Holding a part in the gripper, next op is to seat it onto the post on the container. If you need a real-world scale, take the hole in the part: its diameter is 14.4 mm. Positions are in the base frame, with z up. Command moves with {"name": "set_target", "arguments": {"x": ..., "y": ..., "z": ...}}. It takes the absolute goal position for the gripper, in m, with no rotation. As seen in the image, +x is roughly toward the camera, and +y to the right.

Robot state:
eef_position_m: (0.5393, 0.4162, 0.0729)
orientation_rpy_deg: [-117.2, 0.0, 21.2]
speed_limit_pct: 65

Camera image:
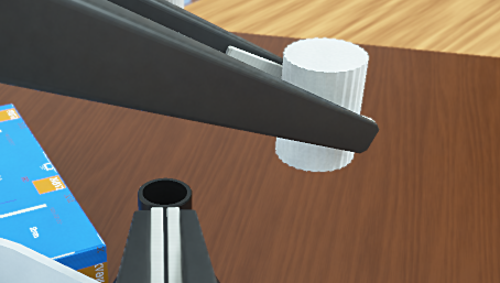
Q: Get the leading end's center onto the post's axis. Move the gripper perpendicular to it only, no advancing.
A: {"name": "set_target", "arguments": {"x": 0.5444, "y": 0.3790, "z": 0.0729}}

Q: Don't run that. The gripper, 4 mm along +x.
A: {"name": "set_target", "arguments": {"x": 0.5433, "y": 0.4162, "z": 0.0729}}
